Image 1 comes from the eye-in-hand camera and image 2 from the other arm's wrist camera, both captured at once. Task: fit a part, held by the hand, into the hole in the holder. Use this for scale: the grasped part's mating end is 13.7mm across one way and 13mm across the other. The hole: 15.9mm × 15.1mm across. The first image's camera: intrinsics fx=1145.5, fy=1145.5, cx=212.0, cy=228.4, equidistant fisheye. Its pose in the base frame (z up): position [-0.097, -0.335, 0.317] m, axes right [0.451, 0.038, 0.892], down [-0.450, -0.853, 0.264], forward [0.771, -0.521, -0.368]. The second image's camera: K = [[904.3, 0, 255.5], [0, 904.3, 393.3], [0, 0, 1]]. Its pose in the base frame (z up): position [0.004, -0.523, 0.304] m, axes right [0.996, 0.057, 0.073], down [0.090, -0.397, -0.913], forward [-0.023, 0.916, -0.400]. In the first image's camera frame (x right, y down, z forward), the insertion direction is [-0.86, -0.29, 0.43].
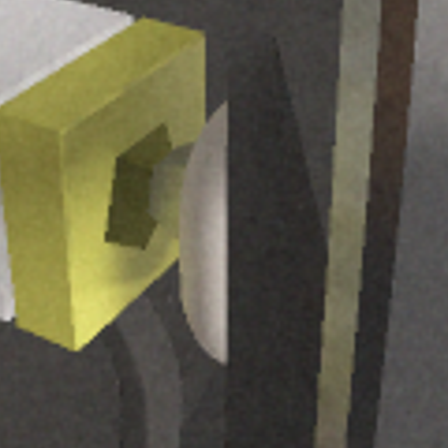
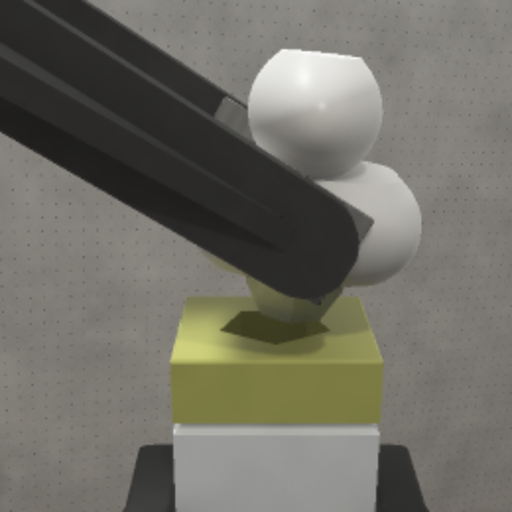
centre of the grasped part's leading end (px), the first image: (164, 184)
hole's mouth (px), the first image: (143, 190)
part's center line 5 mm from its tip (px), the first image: (203, 194)
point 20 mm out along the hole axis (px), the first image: (298, 242)
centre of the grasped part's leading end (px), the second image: (290, 314)
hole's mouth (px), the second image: (274, 325)
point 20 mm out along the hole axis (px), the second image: (276, 185)
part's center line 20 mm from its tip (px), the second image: (307, 173)
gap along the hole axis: 1.5 mm
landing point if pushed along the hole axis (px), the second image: (290, 324)
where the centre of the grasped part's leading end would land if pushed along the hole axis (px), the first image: (153, 181)

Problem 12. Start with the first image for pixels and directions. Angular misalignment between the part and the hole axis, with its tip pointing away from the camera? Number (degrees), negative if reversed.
-4

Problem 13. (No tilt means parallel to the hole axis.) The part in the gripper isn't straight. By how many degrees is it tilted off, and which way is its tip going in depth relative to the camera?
4°, tip toward the camera

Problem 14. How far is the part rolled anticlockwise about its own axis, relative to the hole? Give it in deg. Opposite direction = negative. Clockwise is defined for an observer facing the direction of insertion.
-2

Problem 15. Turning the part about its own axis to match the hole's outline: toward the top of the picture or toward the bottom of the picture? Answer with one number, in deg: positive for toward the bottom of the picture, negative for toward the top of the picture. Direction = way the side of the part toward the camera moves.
2

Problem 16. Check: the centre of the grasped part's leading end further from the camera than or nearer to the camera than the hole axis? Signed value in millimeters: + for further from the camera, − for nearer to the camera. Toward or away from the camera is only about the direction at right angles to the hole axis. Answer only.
1.7

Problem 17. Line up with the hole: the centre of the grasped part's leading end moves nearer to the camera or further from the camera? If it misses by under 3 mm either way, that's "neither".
neither

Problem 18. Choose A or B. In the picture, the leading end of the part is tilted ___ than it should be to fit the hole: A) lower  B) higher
A

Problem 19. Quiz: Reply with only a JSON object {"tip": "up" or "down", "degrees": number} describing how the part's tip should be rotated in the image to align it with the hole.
{"tip": "up", "degrees": 4}

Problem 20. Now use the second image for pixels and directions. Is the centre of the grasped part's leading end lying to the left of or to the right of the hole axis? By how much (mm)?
right, 2.2 mm
